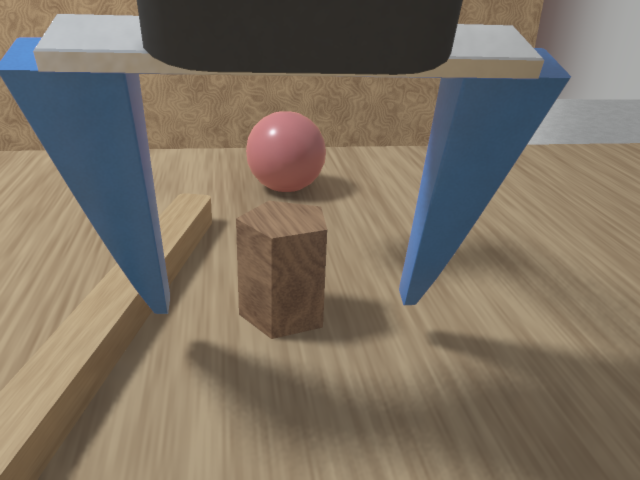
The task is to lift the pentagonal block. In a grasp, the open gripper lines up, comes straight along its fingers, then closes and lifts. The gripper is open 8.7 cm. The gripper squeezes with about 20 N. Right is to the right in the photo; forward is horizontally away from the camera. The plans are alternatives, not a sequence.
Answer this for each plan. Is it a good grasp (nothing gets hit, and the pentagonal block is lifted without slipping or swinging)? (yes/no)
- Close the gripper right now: no
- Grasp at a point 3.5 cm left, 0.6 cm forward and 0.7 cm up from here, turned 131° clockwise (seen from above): no
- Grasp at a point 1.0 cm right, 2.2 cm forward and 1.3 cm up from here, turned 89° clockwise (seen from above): yes
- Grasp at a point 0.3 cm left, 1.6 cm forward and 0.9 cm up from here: yes
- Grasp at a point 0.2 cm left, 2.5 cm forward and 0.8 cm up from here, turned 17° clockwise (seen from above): yes
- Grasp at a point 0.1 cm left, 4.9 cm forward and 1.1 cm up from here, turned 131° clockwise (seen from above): no
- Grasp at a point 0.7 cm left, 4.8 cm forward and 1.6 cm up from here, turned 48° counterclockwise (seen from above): no
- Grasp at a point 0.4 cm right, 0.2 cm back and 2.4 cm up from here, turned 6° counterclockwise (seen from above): no
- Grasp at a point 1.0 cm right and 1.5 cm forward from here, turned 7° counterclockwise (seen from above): yes
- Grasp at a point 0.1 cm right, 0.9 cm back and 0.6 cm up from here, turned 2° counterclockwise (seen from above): no
